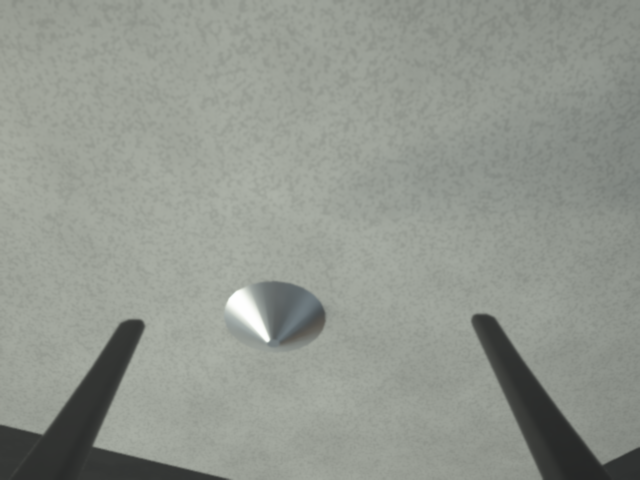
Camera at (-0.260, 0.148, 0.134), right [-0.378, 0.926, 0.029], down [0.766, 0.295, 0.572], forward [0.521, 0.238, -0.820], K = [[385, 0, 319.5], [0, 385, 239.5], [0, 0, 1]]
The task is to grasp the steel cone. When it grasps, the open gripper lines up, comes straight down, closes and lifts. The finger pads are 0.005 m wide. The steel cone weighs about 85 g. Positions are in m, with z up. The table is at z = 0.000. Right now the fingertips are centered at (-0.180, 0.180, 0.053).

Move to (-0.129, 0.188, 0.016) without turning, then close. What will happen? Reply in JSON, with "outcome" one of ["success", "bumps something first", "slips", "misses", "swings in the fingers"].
{"outcome": "misses"}
